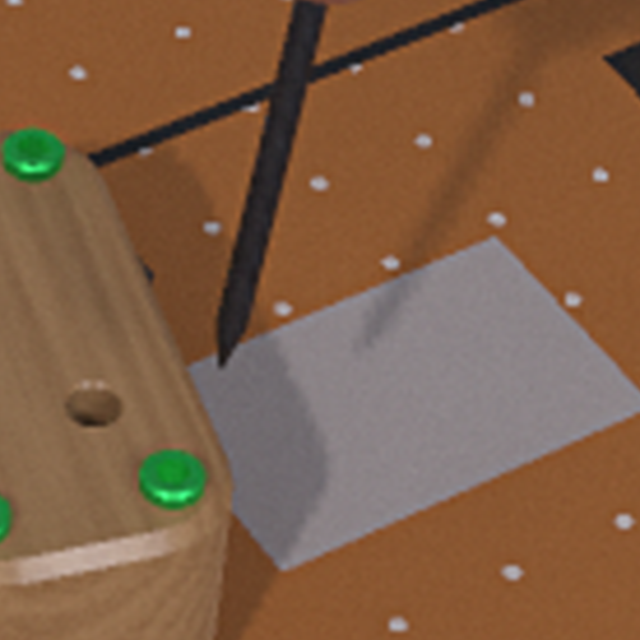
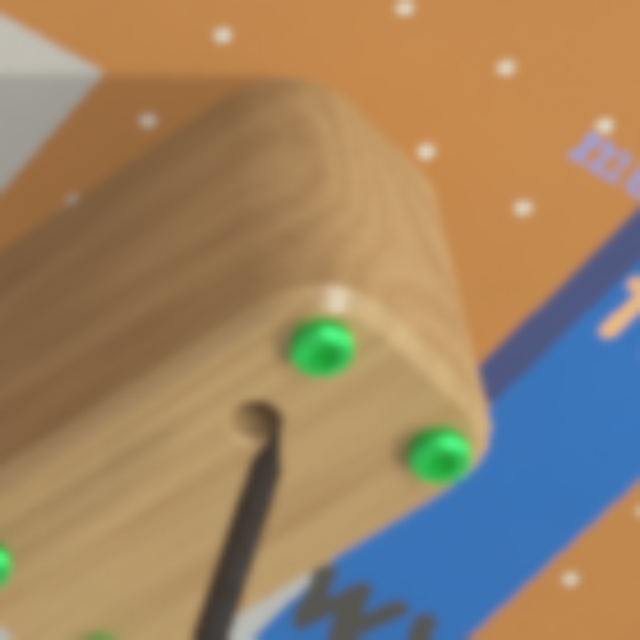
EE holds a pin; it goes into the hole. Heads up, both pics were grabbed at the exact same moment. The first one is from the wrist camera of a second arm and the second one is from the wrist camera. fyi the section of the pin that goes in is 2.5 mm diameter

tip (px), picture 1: (220, 368)
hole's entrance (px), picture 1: (93, 404)
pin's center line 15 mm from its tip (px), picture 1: (265, 187)
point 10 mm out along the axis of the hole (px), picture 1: (101, 314)
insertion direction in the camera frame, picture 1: [-0.02, 0.61, 0.80]
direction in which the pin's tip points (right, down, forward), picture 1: [-0.17, 0.82, 0.54]
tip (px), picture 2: (278, 428)
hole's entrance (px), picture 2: (255, 422)
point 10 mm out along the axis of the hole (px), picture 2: (267, 532)
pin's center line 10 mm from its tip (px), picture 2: (242, 539)
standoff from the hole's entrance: 9 mm
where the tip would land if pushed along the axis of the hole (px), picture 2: (266, 328)
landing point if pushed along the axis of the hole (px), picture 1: (210, 452)

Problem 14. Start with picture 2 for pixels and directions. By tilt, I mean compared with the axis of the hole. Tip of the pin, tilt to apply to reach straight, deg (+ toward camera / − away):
3°

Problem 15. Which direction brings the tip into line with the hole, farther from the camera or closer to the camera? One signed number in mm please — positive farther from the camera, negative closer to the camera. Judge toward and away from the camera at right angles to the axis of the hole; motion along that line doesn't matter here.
10

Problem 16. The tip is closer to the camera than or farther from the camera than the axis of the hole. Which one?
closer

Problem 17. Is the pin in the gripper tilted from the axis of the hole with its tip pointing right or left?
right

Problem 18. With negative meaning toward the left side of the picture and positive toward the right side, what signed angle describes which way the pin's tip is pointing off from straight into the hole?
+21°

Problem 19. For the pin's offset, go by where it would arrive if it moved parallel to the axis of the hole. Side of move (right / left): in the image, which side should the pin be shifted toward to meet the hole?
Left

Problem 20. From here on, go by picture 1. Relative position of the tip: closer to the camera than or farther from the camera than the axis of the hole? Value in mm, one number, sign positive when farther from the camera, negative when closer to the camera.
-4

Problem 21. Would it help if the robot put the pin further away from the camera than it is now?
Yes
